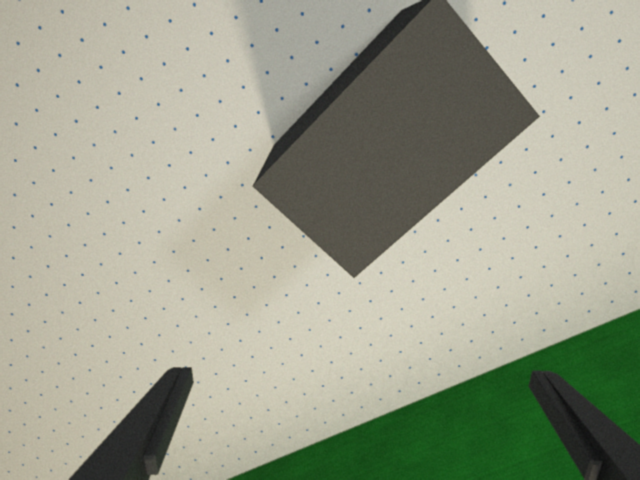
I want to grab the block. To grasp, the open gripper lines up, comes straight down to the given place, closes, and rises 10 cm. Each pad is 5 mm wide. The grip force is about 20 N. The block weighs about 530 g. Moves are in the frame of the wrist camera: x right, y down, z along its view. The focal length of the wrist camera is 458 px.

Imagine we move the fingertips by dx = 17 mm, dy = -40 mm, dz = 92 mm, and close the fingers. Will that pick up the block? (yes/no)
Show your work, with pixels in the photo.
Open fingertips: (287, 225) and (474, 227)
Their height above the table: 87 mm
Way in: clear.
The fingers overlap it by 3 mm from their tips.
They meet a corner or a slope.
That's too steep for friction to hold.
Answer: no

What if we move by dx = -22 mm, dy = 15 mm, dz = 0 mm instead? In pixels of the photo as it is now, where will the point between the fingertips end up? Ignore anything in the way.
(273, 436)

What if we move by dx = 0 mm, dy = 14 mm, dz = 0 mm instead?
(361, 430)

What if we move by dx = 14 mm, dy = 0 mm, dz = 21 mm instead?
(403, 354)

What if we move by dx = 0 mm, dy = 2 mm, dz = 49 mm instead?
(348, 341)

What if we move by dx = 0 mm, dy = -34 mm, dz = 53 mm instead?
(346, 239)

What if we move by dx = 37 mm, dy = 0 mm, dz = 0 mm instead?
(508, 375)

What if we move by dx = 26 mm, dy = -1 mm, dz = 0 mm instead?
(463, 373)
